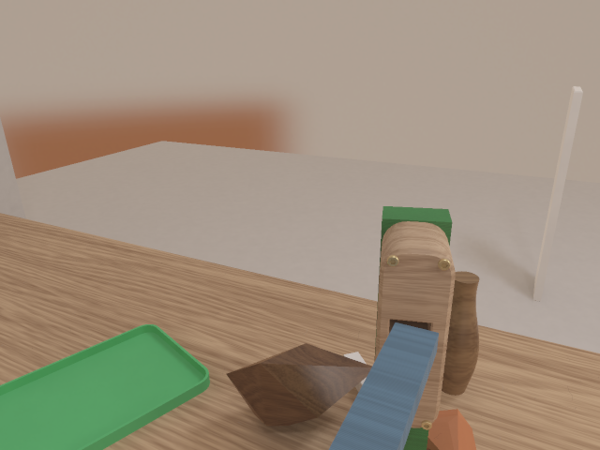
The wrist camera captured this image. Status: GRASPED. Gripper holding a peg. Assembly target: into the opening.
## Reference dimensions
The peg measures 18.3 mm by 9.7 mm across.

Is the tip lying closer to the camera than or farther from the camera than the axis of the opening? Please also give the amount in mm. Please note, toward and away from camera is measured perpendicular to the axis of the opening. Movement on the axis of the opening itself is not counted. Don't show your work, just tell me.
7 mm closer
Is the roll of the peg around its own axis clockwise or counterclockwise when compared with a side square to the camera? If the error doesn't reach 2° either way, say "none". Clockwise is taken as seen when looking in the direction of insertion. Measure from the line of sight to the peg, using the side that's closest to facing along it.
counterclockwise
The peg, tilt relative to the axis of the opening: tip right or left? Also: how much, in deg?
15° right
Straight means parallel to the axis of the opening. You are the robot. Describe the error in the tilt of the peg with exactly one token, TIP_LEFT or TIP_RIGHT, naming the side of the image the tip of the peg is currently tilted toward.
TIP_RIGHT
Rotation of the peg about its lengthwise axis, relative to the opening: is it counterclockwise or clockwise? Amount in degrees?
0°
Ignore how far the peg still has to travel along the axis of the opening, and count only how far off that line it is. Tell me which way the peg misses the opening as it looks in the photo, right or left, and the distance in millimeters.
Right, 3 millimeters
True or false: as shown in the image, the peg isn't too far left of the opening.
True
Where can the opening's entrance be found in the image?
[409, 331]
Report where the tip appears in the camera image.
[416, 336]
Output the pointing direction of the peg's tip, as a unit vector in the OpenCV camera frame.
[0.45, -0.34, 0.83]
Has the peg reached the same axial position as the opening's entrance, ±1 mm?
no
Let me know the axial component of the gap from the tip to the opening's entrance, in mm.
15
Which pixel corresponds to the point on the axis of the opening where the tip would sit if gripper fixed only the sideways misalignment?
[410, 350]
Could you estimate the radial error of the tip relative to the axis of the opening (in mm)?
8
